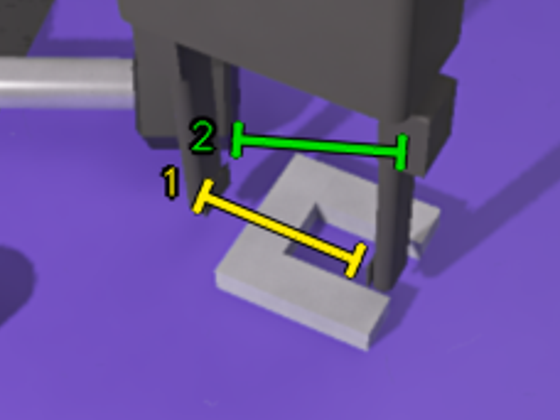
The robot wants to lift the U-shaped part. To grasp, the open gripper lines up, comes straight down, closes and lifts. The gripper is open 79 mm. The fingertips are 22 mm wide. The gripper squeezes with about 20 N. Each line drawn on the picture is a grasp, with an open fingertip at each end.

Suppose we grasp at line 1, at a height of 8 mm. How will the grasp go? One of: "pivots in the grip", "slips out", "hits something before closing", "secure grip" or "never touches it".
secure grip
